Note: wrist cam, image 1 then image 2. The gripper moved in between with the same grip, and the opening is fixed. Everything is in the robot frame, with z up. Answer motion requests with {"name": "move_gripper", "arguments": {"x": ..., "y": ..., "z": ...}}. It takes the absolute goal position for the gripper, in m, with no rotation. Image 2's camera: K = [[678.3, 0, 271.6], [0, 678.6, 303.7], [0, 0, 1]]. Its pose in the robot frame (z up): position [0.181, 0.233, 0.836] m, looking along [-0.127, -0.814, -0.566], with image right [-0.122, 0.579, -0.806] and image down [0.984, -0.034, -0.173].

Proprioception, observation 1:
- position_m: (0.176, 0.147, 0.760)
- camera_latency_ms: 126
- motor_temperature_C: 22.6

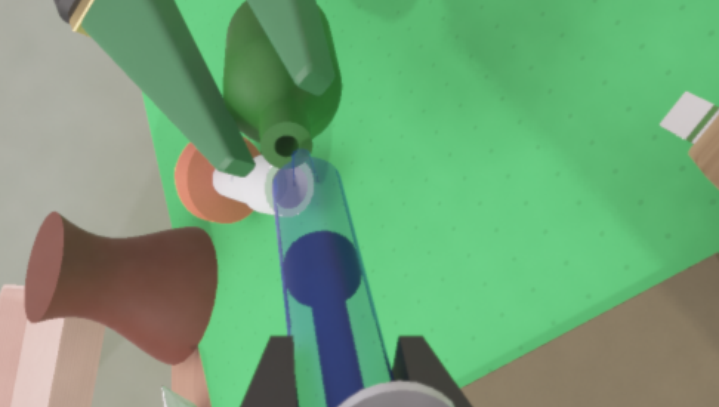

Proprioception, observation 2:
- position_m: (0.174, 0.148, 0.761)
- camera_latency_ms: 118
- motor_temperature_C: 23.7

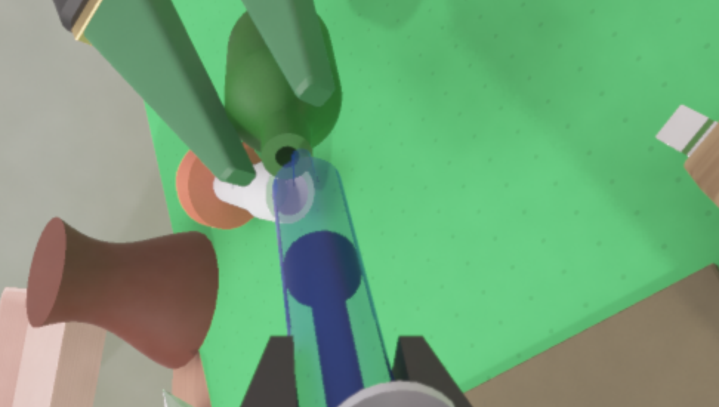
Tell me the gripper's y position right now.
0.148

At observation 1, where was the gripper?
(0.176, 0.147, 0.760)
